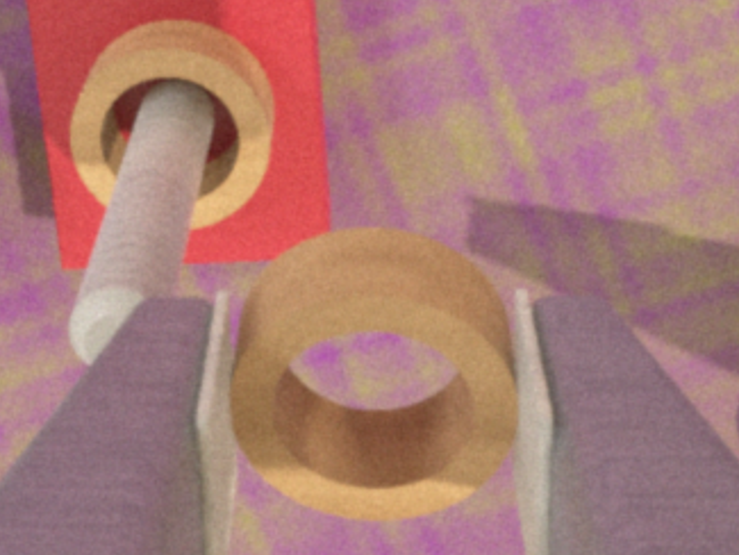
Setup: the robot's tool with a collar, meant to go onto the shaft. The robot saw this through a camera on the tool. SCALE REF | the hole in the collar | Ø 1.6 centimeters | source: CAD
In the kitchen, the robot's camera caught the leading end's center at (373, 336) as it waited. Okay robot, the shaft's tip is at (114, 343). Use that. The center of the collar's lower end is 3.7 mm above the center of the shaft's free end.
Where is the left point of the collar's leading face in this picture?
(239, 318)

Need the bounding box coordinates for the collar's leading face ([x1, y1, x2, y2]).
[239, 225, 509, 439]

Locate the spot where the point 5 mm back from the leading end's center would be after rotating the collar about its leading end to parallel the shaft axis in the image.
(374, 373)

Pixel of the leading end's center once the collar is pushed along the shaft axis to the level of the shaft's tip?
(373, 310)

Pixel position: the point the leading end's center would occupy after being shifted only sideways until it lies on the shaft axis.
(107, 370)

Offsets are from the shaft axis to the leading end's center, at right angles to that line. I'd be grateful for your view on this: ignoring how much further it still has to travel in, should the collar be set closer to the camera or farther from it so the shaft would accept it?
farther

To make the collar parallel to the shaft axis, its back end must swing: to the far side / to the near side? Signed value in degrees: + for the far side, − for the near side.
-7

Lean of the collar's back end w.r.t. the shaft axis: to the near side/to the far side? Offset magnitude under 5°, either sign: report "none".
far side
